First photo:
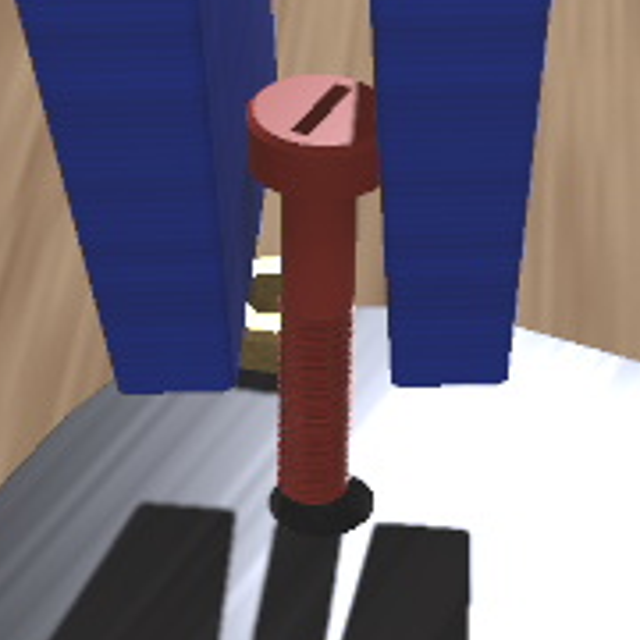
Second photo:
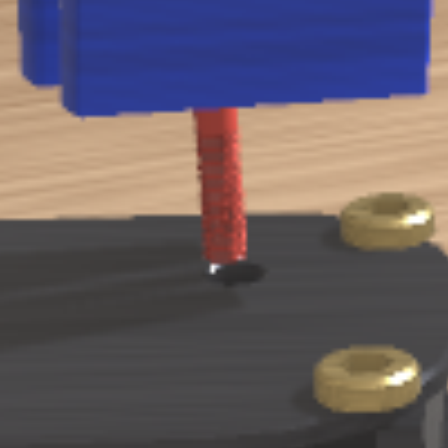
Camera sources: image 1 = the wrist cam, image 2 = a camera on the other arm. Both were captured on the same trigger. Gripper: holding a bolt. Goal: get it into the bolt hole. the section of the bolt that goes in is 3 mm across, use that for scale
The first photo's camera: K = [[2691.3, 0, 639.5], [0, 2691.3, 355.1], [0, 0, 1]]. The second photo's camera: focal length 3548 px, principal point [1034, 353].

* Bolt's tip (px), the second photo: [226, 255]
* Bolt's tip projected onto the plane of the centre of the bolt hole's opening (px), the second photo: [227, 273]
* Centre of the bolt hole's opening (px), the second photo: [235, 274]
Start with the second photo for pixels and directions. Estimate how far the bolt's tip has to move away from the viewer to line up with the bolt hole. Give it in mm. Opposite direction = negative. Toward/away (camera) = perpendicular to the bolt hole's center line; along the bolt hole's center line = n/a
-0.2
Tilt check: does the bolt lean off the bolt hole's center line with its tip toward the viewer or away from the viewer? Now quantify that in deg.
1 deg away
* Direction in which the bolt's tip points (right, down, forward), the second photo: [-0.02, 0.92, 0.39]
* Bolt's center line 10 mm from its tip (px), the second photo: [215, 118]
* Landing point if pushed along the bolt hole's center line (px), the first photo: [313, 508]
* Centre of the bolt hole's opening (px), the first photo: [322, 502]
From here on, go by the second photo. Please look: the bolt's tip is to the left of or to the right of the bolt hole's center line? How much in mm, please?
0.5 mm left
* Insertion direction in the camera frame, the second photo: [-0.01, 0.92, 0.38]
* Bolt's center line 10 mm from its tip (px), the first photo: [317, 286]
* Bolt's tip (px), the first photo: [313, 483]
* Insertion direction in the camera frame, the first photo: [-0.08, 0.80, 0.59]
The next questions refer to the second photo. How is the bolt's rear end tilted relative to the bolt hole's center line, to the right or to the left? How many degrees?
0 deg
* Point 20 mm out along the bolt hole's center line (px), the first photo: [325, 90]
